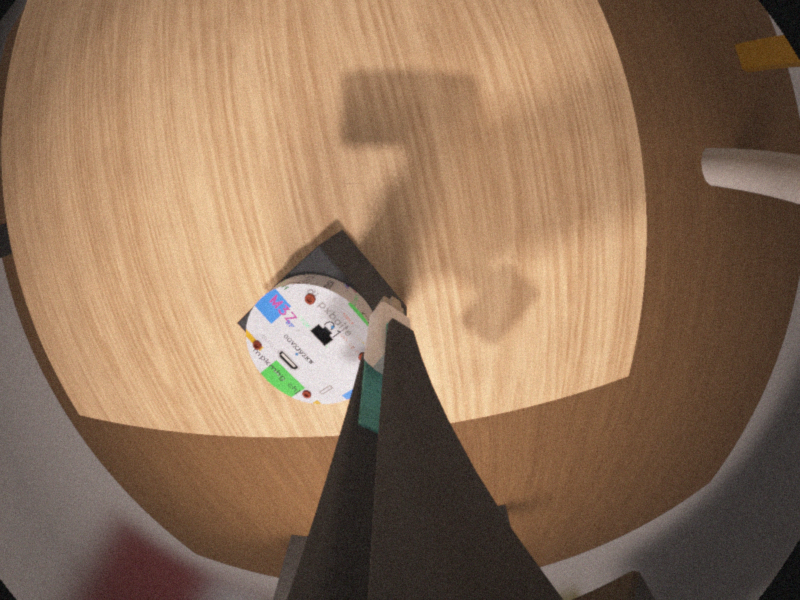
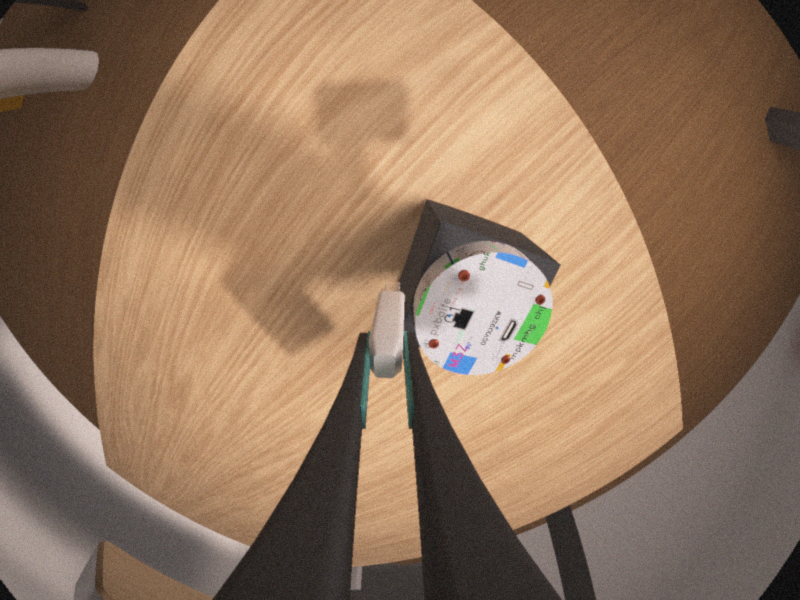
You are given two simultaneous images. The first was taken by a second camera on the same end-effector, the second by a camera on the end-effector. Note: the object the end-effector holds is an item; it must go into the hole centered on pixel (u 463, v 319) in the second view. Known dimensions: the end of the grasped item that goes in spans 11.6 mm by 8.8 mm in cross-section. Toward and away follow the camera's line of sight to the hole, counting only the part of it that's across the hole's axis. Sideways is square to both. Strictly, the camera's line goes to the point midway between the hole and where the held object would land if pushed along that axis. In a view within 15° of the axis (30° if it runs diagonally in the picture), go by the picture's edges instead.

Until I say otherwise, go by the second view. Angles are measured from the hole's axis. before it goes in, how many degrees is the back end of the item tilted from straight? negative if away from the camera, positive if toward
+2°
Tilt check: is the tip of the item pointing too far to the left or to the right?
right
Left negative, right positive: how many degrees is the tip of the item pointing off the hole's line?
2°
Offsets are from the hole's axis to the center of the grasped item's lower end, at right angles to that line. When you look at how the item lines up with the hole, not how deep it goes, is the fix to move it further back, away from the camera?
Yes
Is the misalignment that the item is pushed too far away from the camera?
No
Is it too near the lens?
Yes
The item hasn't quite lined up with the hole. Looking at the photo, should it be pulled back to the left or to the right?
It should be pulled back to the right.
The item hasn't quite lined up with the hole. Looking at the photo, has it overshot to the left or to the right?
It has overshot to the left.
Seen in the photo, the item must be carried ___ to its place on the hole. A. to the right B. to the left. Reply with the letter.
A
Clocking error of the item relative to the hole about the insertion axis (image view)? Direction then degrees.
CCW 16 deg
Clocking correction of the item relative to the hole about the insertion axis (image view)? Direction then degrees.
CW 16 deg
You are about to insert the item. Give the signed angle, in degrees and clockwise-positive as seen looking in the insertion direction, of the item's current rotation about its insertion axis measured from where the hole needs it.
-16°
